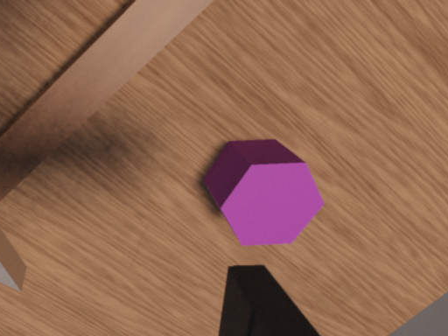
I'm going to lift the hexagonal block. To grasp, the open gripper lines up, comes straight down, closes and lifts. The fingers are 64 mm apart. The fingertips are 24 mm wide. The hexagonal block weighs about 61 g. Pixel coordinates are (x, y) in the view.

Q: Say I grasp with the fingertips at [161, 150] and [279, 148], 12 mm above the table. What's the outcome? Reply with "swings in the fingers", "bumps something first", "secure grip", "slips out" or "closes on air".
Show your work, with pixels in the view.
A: Way in: a finger hits the hexagonal block at [297, 188].
Answer: bumps something first
